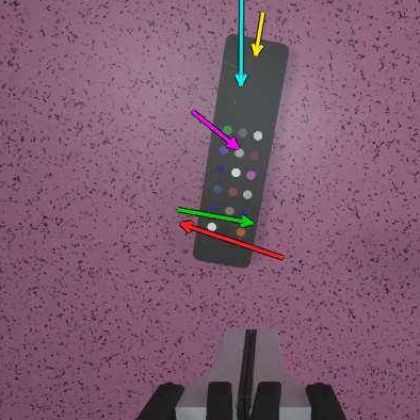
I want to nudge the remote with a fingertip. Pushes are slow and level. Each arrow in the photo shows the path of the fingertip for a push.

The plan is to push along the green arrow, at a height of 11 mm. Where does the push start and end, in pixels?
From [179, 209] to [251, 222]

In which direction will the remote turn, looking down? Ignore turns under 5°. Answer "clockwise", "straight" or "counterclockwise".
counterclockwise
